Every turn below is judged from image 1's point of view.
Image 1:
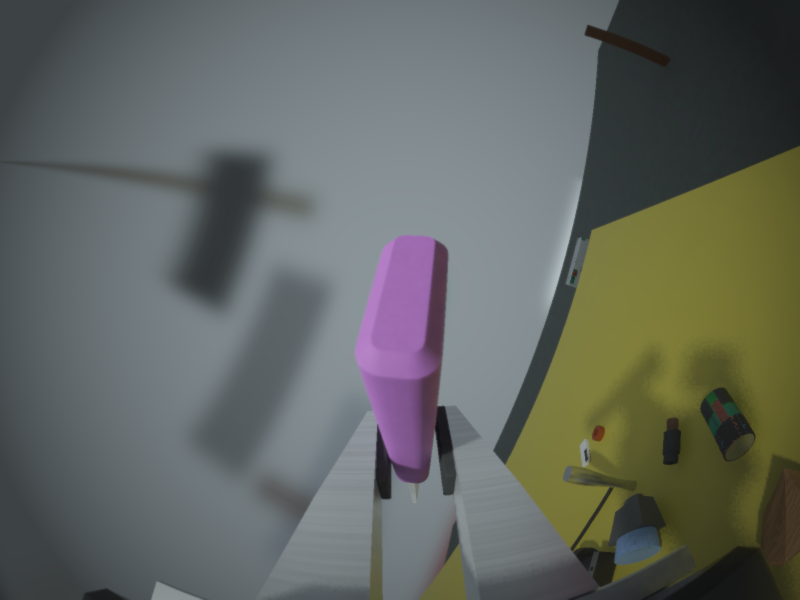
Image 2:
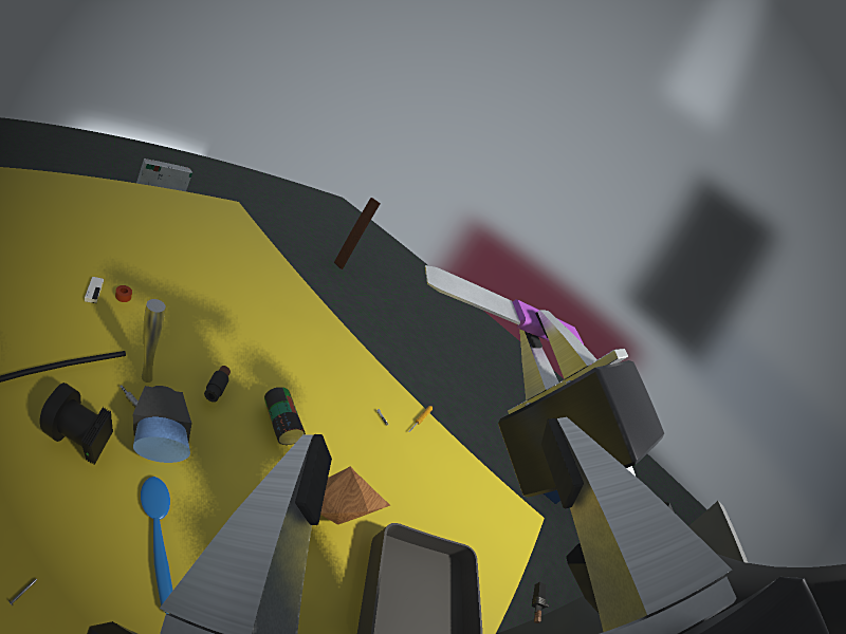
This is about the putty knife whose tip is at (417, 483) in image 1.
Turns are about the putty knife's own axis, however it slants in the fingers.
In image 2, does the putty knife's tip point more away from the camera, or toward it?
Toward

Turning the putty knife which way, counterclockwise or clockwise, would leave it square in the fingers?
Counterclockwise
